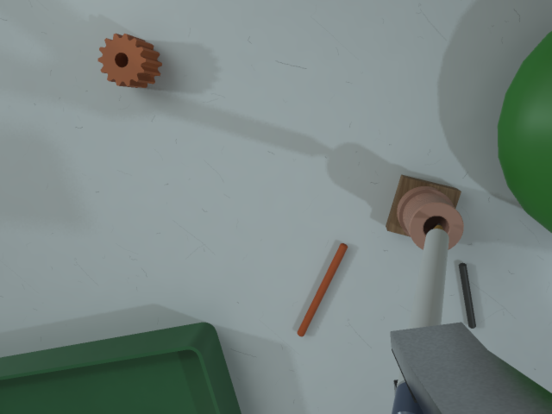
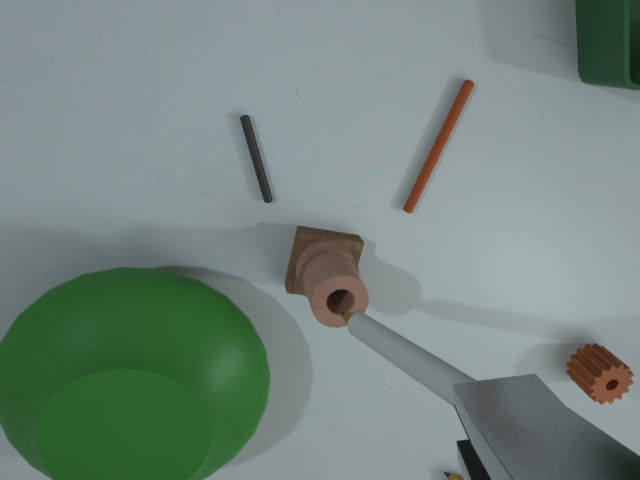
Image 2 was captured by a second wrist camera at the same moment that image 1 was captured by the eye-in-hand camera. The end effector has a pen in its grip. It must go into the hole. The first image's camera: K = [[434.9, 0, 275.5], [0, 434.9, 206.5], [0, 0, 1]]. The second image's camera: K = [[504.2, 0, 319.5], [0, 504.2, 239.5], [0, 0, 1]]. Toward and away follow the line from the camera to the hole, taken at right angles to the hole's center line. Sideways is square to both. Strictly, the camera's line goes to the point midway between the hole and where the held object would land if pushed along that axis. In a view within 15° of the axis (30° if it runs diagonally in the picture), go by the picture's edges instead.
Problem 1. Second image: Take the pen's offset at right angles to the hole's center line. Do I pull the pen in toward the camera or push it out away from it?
Pull it in toward the camera, 2.8 mm.
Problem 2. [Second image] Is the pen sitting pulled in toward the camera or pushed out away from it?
Pushed out away from the camera, 2.8 mm.
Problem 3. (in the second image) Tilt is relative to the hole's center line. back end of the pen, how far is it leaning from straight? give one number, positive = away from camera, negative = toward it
-6°
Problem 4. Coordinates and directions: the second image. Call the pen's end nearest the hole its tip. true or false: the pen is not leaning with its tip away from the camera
false
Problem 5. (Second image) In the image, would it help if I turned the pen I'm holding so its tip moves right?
Yes
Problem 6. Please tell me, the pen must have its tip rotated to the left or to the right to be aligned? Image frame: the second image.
To the right.
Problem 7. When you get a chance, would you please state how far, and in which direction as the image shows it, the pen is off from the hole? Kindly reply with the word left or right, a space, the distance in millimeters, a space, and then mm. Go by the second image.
left 1.4 mm
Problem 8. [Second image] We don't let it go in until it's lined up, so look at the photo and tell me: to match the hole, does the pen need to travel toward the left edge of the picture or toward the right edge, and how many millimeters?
Toward the right edge, 1.4 mm
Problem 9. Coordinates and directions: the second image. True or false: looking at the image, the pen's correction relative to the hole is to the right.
True
